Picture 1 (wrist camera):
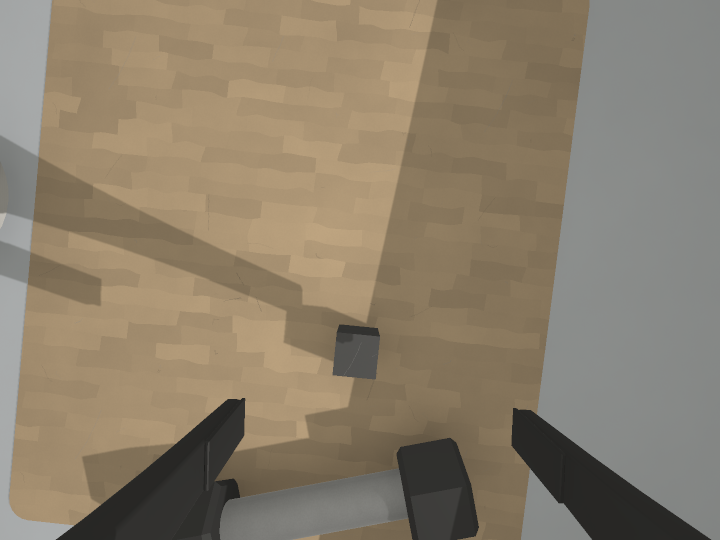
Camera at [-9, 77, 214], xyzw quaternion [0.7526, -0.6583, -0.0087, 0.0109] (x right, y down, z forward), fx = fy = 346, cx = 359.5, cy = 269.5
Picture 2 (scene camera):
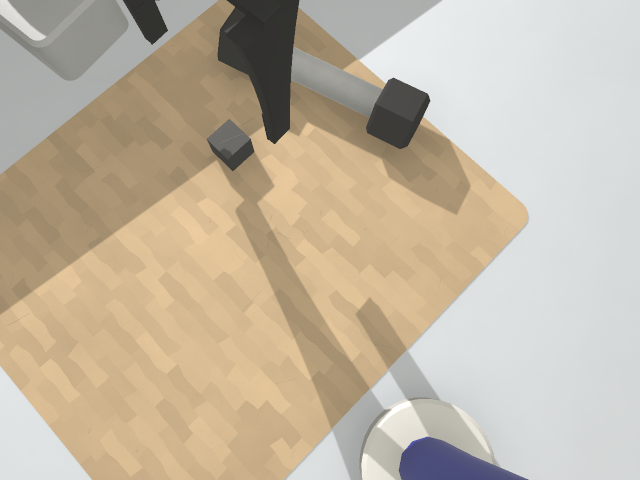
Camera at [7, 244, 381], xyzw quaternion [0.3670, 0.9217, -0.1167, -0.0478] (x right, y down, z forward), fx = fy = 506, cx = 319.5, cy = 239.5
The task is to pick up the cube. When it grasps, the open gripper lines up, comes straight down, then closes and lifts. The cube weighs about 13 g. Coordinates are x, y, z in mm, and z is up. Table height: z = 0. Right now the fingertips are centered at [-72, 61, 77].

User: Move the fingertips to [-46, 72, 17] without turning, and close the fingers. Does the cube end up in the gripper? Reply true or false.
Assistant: true
